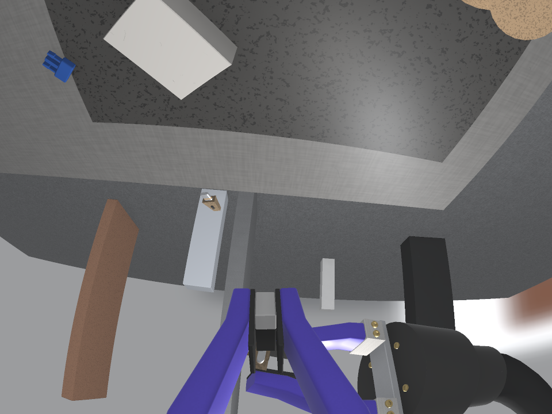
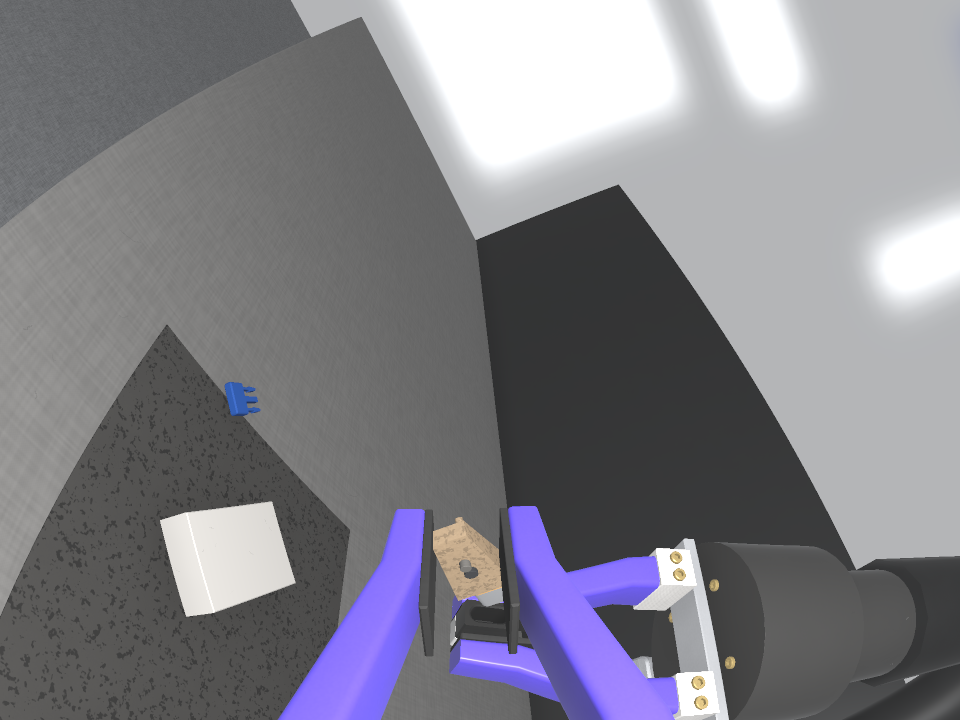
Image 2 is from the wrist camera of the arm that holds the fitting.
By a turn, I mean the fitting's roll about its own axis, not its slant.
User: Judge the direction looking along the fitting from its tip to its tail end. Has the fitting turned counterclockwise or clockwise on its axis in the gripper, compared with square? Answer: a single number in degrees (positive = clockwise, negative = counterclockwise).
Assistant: 7.5
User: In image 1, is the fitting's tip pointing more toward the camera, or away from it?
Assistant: toward
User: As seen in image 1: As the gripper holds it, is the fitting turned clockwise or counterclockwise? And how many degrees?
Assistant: clockwise, 7.5°
